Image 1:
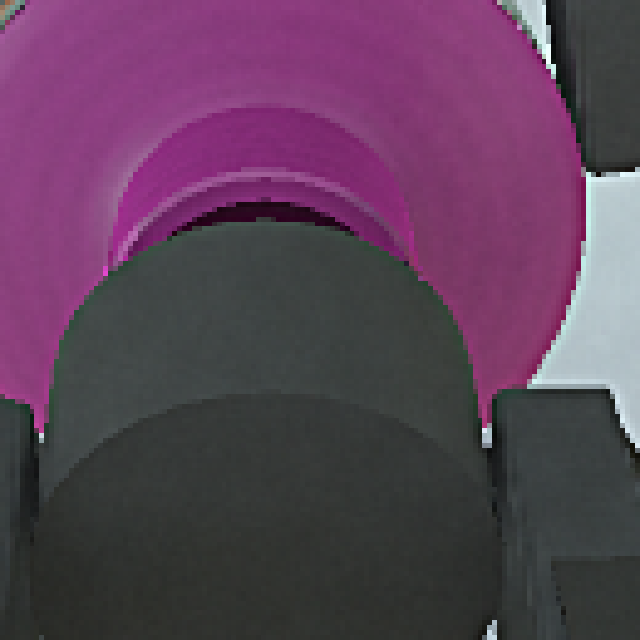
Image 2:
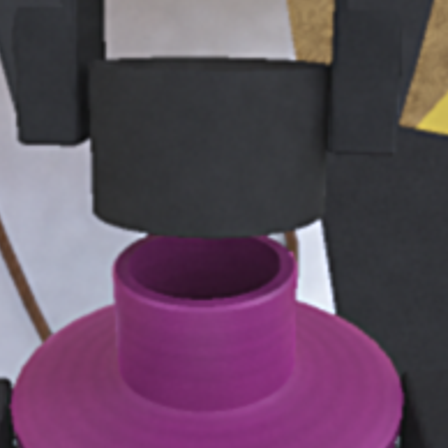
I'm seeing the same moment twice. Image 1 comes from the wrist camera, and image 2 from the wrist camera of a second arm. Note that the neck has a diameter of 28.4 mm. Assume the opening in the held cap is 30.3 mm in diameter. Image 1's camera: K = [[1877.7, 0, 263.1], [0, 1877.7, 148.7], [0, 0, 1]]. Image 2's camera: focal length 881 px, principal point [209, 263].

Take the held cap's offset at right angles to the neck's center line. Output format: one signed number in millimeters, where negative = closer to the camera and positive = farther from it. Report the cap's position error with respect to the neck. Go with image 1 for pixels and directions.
2.7
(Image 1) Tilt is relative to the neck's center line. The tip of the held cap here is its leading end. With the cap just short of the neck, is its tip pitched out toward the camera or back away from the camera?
Out toward the camera
